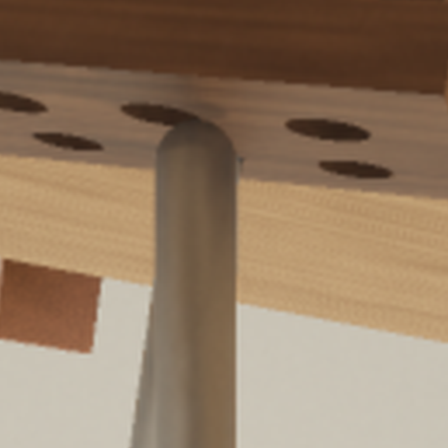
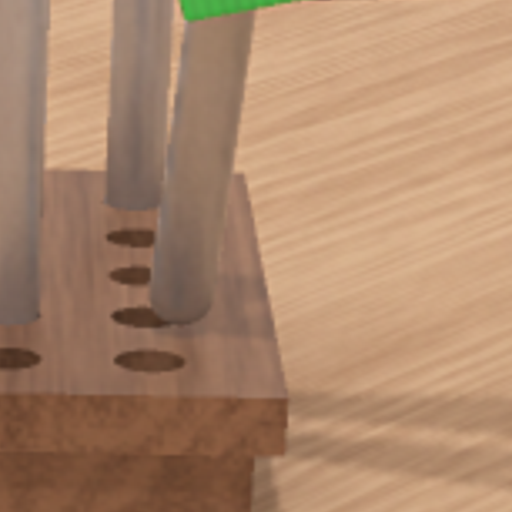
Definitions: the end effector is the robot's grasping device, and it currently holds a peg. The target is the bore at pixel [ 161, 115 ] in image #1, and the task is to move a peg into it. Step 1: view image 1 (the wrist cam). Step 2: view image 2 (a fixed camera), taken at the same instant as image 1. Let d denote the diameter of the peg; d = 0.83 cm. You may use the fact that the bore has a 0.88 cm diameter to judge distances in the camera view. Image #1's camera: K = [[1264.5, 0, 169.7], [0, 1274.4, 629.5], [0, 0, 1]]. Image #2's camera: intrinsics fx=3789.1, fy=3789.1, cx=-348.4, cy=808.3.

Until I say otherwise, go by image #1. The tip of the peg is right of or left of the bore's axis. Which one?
right
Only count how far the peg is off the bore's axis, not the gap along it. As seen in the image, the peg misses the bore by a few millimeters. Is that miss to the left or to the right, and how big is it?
To the right, 3.5 mm
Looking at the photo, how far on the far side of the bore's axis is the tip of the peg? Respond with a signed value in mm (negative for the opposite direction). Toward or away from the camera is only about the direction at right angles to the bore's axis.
-5.3
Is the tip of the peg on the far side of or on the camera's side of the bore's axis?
camera's side
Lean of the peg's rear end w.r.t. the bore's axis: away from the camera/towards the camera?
towards
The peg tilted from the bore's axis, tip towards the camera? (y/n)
no
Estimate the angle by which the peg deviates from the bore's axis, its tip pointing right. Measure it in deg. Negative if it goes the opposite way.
-8
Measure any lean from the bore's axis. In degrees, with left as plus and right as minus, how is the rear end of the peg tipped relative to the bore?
-8°
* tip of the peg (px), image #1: (195, 122)
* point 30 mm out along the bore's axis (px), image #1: (120, 408)
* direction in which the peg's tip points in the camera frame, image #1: [0.00, -1.00, -0.05]
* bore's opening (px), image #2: (145, 317)
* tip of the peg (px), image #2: (177, 320)
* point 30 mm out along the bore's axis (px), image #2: (156, 84)
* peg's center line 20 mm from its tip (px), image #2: (198, 176)
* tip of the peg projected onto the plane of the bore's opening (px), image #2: (177, 330)
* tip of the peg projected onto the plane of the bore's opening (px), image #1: (197, 109)
